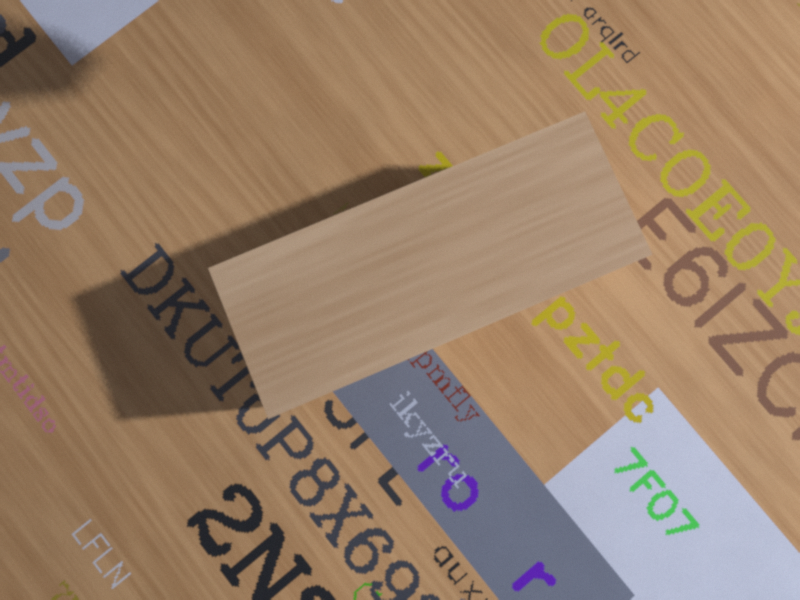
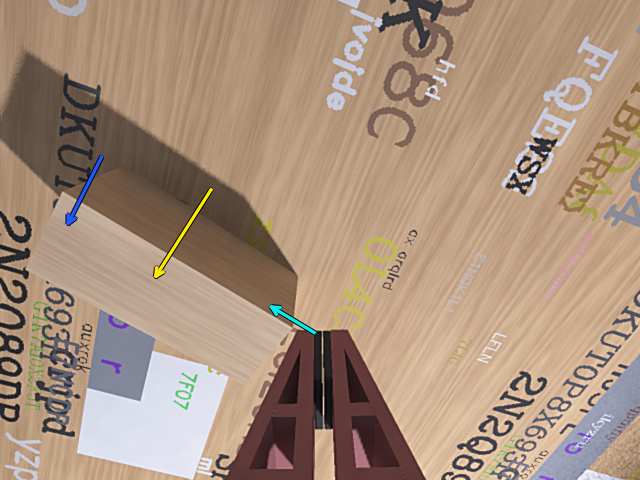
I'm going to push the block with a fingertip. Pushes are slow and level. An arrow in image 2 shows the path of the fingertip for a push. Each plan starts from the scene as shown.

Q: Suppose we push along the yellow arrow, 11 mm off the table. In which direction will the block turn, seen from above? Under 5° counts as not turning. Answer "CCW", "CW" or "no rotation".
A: CCW

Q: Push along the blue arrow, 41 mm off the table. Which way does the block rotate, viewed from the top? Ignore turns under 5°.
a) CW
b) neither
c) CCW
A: c
